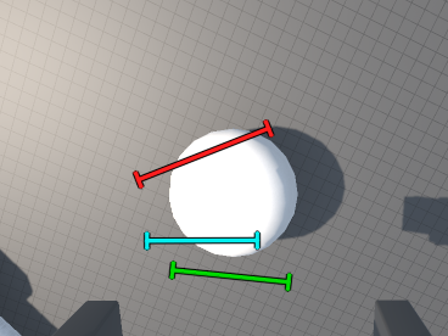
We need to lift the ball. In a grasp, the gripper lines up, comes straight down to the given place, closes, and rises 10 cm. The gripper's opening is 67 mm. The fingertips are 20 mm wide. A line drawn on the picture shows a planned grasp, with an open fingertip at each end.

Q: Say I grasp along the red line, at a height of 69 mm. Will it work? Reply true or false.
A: false
